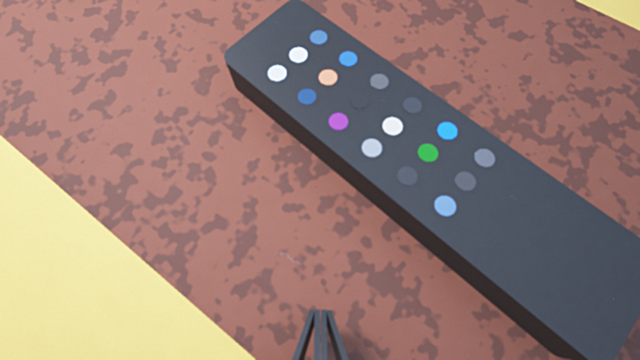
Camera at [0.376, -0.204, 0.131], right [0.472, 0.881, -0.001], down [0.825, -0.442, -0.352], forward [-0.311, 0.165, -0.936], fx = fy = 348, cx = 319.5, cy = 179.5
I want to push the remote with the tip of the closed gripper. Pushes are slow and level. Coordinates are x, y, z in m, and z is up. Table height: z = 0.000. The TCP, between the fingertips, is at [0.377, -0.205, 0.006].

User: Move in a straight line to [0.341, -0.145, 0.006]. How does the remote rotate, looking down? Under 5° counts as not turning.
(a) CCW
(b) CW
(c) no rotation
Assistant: c
